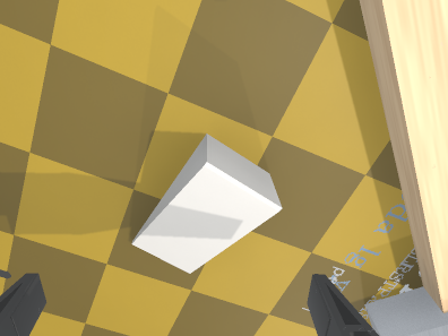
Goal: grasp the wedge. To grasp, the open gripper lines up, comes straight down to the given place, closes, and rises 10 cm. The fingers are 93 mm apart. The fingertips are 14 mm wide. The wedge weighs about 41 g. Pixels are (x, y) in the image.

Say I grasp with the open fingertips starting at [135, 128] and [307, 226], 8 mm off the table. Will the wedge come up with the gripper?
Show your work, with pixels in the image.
Way in: clear.
The fingers overlap it by 23 mm from their tips.
Width at the pads: 35 mm
Once gripped, the pads press on it head-on.
Weight: about 41 g
Center of mass: [208, 206], 15 mm horizontally from the middle of where it's gripped
The pads can hold that.
Answer: Yes
